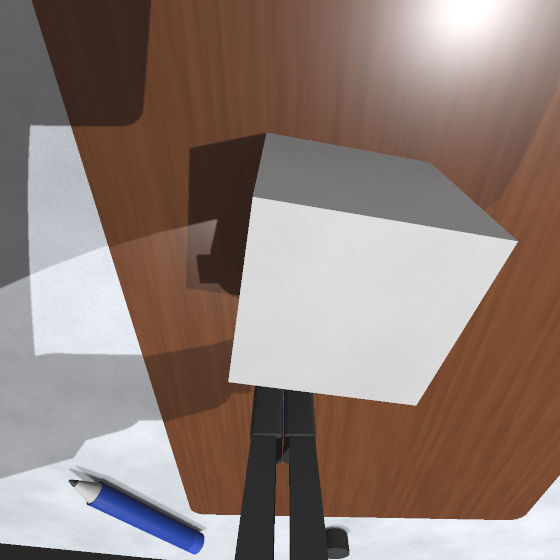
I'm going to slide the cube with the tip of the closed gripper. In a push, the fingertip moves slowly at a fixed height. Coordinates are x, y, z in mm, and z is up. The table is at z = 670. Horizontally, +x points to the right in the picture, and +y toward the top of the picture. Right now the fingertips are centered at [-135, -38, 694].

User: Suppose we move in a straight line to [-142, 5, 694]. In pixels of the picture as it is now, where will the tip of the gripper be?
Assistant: [260, 300]

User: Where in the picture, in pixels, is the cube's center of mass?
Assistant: [337, 262]

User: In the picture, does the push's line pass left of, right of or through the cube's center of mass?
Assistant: Left of it

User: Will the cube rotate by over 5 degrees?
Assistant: Yes.

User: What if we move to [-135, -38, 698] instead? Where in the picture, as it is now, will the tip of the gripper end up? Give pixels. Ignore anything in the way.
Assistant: [283, 402]

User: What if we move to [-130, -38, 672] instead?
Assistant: [297, 350]
